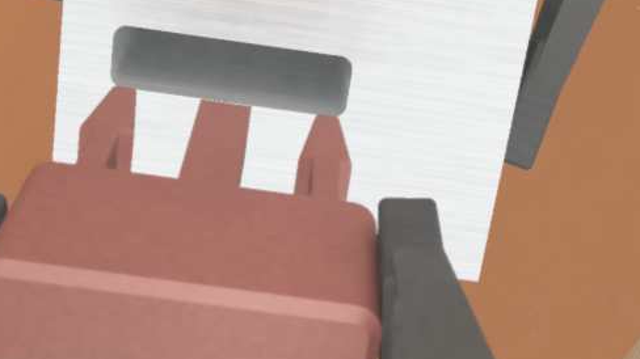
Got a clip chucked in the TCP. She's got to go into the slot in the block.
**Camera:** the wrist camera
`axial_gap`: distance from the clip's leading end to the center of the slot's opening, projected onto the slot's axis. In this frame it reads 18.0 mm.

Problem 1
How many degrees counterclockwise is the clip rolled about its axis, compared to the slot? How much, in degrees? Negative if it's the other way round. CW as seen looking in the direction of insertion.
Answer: 0.0

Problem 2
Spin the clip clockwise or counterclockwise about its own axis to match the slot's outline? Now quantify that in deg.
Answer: 0.0°

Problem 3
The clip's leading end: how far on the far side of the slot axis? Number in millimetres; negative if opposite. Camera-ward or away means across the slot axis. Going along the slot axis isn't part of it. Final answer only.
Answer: 0

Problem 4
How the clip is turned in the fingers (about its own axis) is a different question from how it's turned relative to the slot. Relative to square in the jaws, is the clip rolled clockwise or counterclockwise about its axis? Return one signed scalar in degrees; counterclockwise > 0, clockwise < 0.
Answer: -7.7
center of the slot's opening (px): (231, 71)
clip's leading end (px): (223, 129)
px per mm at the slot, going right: 8.7
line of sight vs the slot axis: 18.3°
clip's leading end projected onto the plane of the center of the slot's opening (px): (235, 75)
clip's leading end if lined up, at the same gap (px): (218, 125)
